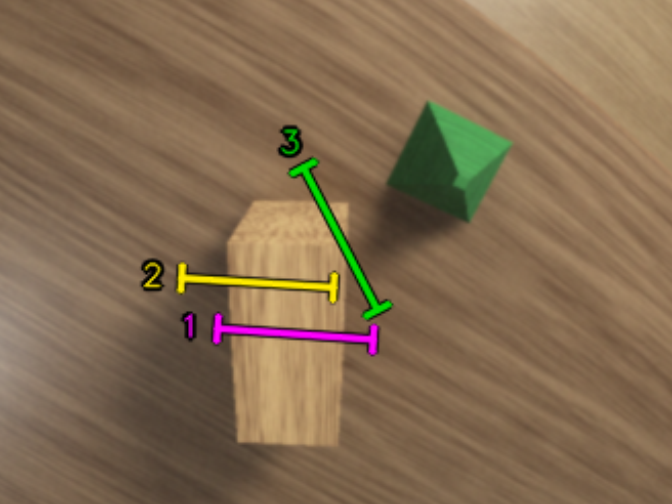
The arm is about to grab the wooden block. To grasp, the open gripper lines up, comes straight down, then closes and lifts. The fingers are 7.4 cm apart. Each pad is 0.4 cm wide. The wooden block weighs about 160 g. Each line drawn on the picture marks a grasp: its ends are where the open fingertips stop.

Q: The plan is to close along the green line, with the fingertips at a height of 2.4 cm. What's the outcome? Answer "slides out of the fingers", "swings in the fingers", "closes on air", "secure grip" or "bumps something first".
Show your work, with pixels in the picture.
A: Open fingertips: [303, 167] and [377, 310]
Way in: clear.
The fingers overlap it by 4.3 cm from their tips.
They meet a corner or a slope.
That's too steep for friction to hold.
Answer: slides out of the fingers
